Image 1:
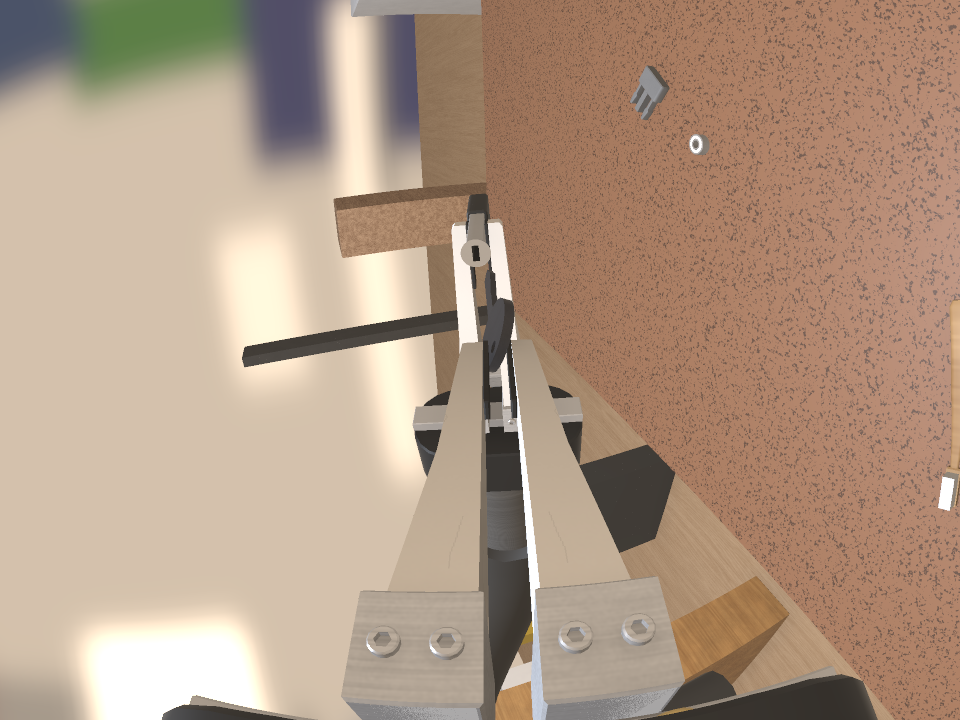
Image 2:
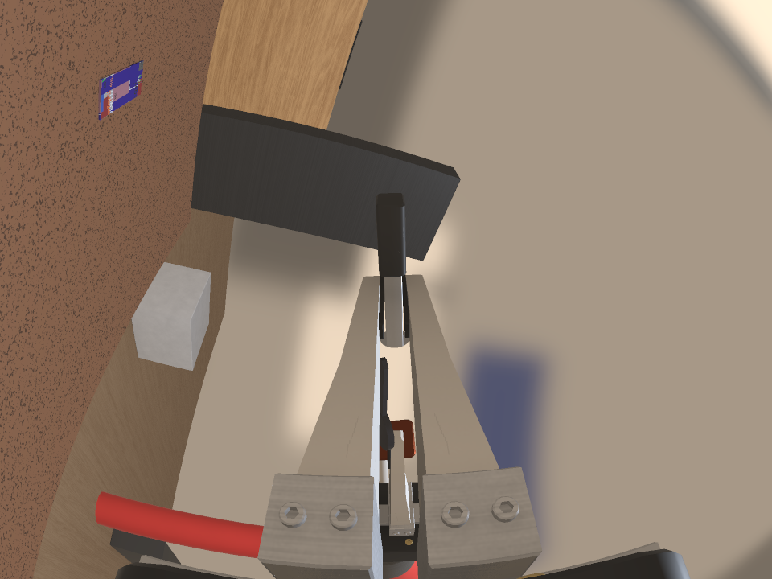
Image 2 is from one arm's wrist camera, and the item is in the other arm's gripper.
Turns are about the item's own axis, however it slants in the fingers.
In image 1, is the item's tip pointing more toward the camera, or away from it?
away
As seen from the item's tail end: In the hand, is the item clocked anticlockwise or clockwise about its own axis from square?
clockwise
